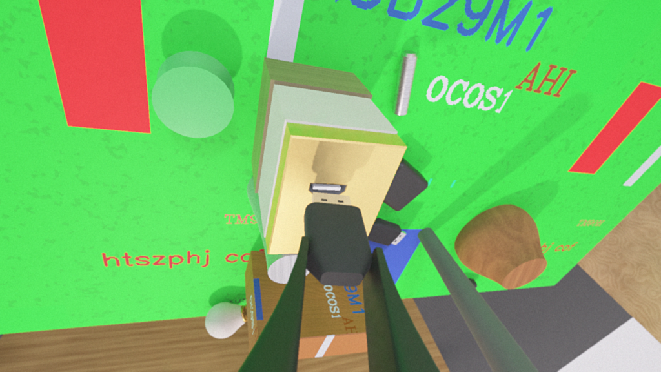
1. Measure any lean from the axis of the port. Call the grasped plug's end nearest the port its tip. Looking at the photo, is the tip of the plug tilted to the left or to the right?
To the right.

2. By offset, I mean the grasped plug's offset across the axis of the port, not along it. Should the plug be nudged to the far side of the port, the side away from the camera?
No

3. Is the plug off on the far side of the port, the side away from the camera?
Yes

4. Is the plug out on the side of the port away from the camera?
Yes

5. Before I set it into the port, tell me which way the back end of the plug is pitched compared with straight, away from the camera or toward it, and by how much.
Toward the camera by 5°
